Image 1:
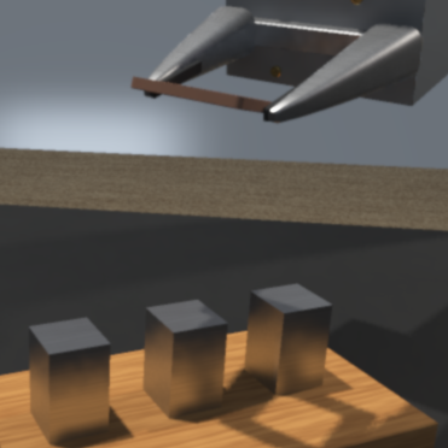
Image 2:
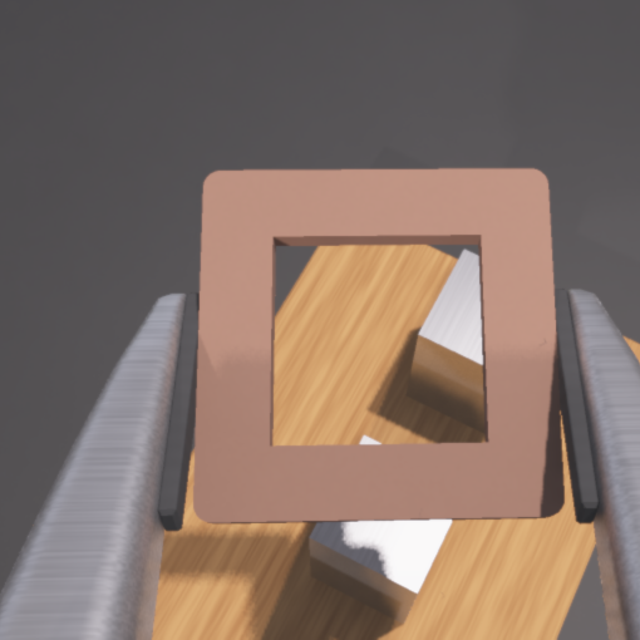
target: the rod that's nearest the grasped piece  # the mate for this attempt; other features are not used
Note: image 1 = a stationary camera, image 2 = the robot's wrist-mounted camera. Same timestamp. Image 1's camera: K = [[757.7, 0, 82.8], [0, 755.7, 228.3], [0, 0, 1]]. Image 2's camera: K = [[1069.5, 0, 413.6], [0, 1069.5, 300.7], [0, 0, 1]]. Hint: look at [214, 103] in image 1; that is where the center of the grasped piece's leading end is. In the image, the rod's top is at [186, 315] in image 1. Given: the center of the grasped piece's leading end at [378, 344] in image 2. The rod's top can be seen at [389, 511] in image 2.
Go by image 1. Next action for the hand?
Tilt the grasped piece's back end 9 degrees to the left and 8 degrees toward the viewer, pivoting on its bottom. Turn it 28 degrees clockwise, as seen from its back end. Move the grasped piece 5.7 mm to the left and 3.2 mm away from the viewer. Then guide it straight on.
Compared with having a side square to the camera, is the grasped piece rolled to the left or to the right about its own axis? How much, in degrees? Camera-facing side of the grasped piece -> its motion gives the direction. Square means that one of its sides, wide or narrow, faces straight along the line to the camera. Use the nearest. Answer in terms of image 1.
30 degrees left
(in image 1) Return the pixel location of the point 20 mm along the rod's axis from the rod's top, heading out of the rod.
[188, 268]
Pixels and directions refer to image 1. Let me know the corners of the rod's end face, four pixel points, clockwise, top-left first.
[146, 307], [197, 299], [228, 323], [173, 332]
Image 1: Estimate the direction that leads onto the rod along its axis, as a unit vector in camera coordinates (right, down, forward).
[-0.01, 0.95, 0.32]
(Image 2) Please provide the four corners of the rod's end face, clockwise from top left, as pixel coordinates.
[364, 435], [468, 486], [417, 592], [309, 537]
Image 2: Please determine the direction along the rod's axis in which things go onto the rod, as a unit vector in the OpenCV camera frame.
[-0.08, 0.43, 0.90]
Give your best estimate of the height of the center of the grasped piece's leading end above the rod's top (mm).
85.0
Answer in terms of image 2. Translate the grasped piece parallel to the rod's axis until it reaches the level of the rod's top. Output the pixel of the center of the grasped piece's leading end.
[357, 513]
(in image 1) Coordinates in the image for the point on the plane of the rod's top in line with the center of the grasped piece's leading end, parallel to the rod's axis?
[200, 319]
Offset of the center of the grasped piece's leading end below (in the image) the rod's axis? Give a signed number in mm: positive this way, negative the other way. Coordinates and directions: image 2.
+0.5
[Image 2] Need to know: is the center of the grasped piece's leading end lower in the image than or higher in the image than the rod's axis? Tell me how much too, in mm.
0.5 mm lower
